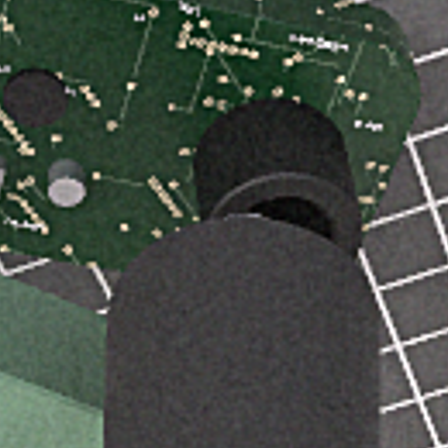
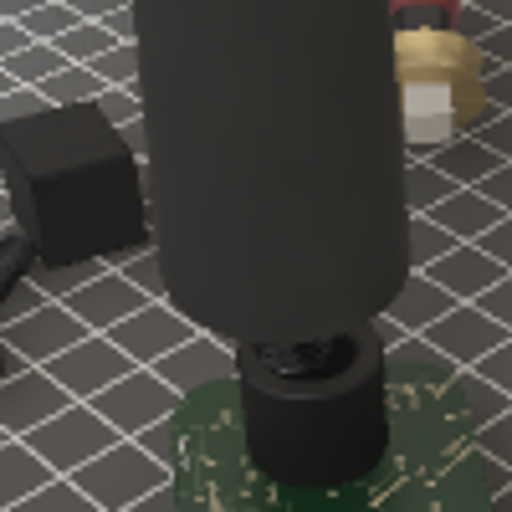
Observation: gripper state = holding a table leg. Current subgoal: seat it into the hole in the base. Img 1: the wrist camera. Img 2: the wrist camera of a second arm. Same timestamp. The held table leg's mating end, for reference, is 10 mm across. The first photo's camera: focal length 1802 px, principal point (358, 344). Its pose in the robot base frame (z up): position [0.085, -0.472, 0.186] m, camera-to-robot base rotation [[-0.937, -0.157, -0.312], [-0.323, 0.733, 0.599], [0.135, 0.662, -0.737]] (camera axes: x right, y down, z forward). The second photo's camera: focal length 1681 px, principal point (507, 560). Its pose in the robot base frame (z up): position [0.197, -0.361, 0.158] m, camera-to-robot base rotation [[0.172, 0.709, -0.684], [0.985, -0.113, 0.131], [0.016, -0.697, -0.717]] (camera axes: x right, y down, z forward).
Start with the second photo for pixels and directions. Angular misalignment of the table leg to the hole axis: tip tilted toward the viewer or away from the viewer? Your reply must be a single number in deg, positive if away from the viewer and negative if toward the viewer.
5.8

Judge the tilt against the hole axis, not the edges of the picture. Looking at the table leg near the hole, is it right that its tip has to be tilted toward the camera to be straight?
Yes
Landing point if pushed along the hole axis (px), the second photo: (297, 379)
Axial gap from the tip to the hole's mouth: 5 mm
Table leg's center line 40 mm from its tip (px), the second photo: (268, 63)
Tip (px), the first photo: (245, 246)
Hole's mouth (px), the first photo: (283, 240)
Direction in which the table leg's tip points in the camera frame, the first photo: [-0.04, -0.64, 0.77]
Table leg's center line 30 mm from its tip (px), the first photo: (242, 429)
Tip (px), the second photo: (294, 346)
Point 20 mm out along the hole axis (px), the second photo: (298, 214)
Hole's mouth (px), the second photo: (310, 349)
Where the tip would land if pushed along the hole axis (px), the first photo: (241, 217)

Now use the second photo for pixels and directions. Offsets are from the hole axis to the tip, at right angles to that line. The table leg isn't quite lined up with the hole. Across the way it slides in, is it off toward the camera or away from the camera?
toward

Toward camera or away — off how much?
6 mm toward the camera.
